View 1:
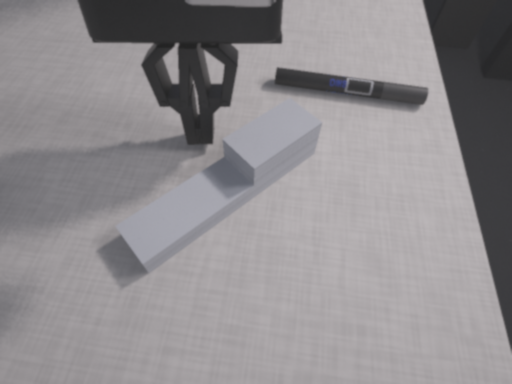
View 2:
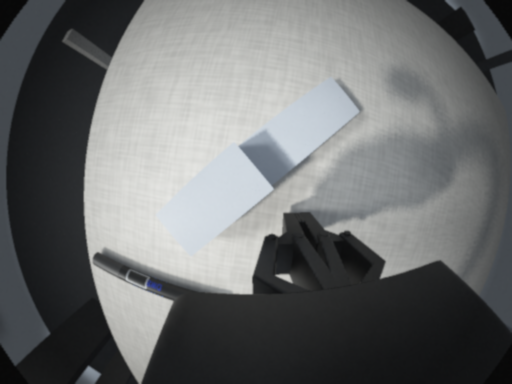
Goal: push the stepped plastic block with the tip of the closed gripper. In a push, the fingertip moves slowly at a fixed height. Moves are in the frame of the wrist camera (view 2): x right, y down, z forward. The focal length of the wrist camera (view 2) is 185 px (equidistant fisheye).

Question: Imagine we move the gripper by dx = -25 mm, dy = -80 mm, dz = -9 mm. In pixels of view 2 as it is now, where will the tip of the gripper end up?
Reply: (263, 119)

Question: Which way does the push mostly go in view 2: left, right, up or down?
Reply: up

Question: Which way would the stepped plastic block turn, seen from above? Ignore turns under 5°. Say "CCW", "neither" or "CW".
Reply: CCW

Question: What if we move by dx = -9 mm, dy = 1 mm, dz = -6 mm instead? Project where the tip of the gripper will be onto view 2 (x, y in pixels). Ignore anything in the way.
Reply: (284, 229)

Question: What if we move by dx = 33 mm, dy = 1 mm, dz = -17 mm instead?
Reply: (344, 229)

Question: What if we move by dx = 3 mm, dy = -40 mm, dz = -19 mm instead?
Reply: (307, 169)

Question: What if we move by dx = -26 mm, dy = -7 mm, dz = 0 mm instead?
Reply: (261, 217)

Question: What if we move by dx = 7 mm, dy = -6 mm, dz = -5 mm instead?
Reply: (306, 218)
